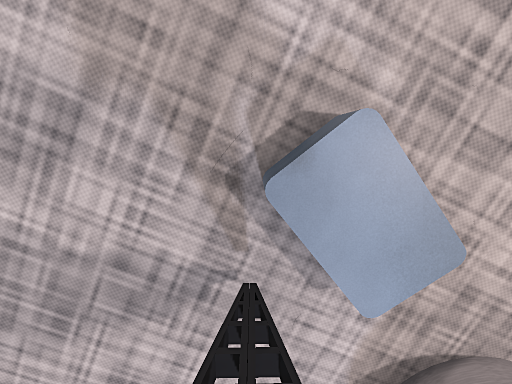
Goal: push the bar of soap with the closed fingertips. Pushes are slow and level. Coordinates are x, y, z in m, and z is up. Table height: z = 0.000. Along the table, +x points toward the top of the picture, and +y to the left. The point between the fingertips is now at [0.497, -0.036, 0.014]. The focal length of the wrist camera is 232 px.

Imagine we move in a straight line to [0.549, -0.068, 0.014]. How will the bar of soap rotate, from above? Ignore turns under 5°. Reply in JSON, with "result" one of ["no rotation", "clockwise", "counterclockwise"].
{"result": "clockwise"}

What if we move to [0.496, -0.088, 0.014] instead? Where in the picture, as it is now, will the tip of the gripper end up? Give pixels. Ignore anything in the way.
[344, 290]

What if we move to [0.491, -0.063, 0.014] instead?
[298, 297]

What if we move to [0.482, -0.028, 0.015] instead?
[235, 312]

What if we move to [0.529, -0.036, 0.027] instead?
[248, 244]
